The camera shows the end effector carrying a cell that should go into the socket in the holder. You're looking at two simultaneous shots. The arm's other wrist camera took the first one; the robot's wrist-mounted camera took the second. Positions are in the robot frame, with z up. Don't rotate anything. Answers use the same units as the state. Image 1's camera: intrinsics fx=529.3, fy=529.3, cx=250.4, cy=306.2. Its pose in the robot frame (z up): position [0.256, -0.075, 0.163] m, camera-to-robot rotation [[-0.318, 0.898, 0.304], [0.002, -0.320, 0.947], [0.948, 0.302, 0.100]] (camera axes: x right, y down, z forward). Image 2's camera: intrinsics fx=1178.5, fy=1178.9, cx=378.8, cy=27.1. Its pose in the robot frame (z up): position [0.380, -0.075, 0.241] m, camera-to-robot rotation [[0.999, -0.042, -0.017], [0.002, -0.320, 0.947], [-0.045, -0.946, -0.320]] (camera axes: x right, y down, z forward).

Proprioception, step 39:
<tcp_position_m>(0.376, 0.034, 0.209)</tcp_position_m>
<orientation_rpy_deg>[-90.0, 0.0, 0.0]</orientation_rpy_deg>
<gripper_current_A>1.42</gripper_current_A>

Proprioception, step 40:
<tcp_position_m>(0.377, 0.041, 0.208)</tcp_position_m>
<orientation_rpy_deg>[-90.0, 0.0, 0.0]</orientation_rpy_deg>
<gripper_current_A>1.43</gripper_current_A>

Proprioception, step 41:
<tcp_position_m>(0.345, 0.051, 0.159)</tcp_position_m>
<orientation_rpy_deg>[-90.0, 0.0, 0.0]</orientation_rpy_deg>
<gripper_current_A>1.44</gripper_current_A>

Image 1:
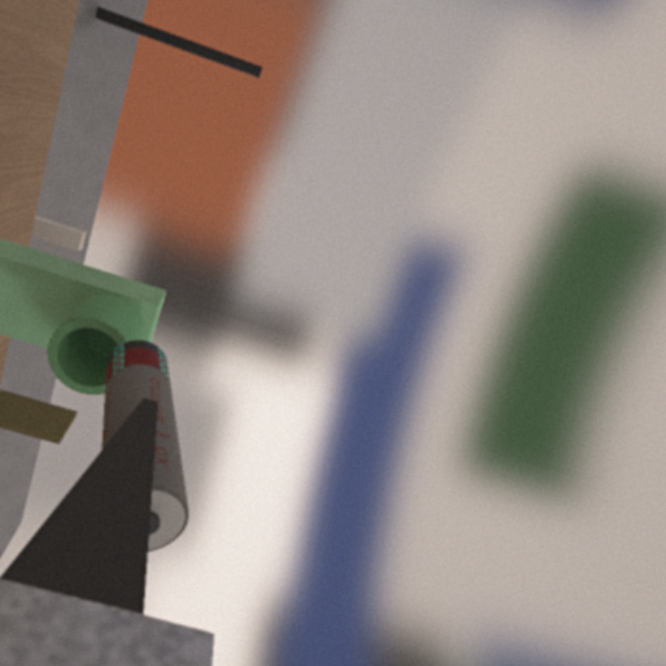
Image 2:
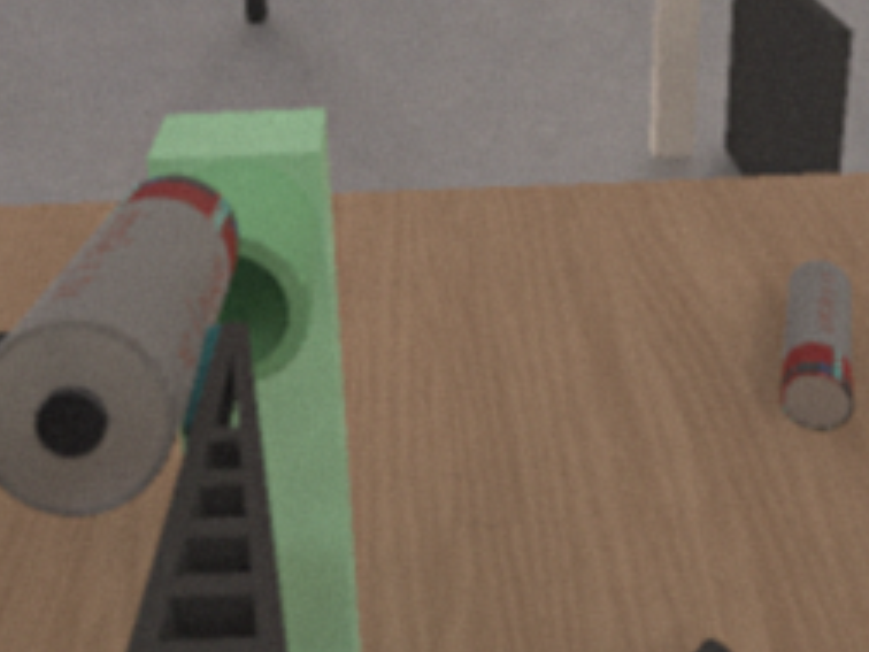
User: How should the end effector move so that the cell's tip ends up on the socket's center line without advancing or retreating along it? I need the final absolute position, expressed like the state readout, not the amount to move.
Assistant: (0.350, 0.051, 0.142)
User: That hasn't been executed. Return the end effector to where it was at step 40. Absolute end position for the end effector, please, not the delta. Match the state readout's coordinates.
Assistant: (0.377, 0.041, 0.208)
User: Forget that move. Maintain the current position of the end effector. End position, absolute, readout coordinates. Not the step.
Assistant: (0.345, 0.051, 0.159)
